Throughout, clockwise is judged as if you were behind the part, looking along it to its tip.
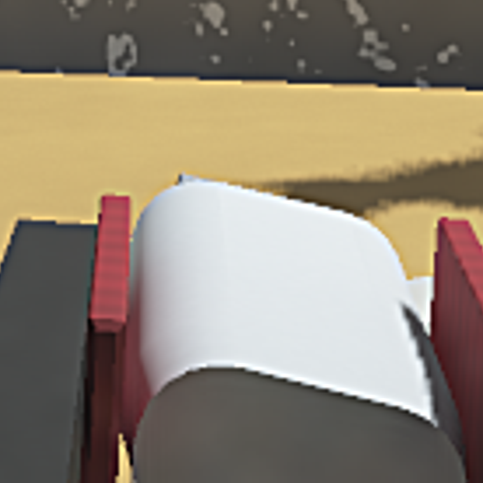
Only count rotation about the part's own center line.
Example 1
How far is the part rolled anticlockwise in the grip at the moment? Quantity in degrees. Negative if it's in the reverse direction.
-10
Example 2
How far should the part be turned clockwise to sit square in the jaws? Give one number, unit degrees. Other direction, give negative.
-10
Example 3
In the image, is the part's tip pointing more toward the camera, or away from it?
away
